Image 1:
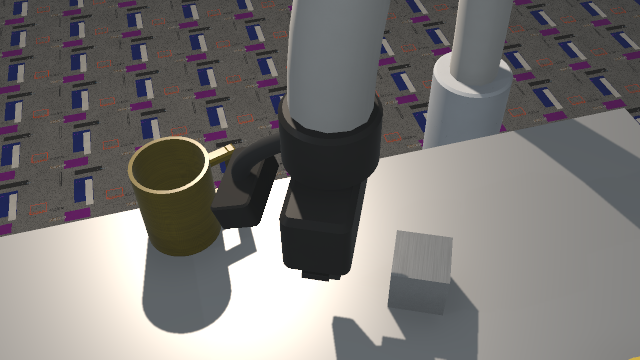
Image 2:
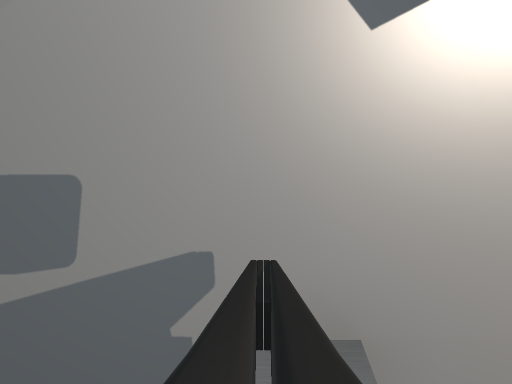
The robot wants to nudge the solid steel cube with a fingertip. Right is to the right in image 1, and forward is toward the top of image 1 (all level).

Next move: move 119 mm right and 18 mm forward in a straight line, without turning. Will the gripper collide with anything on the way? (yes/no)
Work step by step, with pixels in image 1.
Path of the gripper's tip: [330, 275] to [469, 256]
Height above the table: 29 mm to 29 mm
After 42 mm, a finger hits the solid steel cube at [393, 261].
Answer: yes
